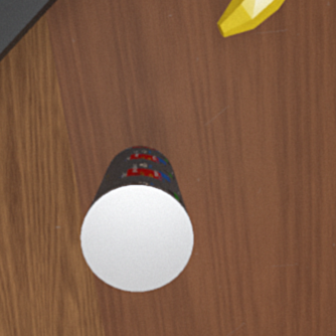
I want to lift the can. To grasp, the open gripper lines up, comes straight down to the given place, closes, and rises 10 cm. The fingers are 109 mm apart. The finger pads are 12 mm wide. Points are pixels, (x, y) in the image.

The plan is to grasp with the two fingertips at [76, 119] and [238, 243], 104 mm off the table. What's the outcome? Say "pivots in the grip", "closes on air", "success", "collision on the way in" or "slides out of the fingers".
slides out of the fingers
